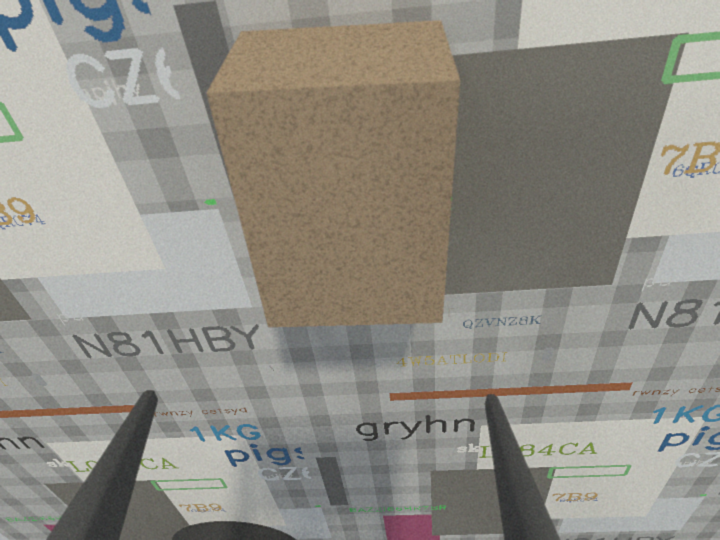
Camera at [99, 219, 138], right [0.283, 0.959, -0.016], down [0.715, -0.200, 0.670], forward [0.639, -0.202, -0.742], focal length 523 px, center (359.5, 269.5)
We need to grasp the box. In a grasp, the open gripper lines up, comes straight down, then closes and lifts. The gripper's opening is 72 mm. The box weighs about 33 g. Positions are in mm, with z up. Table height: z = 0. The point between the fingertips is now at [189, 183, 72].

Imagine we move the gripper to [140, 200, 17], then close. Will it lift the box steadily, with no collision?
Yes.

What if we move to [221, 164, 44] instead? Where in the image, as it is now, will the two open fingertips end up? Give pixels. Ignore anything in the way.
[185, 386] and [421, 388]

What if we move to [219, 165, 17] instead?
[206, 316] and [418, 318]

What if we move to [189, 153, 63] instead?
[60, 383] and [356, 387]

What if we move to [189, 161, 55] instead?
[101, 352] and [388, 355]

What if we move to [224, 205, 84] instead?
[302, 508] and [609, 513]

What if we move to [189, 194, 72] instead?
[201, 387] and [537, 391]

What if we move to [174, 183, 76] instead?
[108, 370] and [479, 374]
